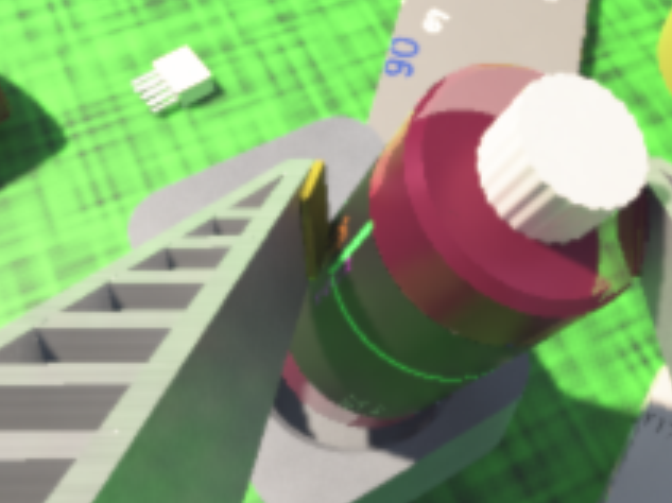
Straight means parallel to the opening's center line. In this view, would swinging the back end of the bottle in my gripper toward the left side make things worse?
No

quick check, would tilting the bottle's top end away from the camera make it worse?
no

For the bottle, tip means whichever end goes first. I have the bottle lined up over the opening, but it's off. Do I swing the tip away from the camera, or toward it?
Toward the camera.
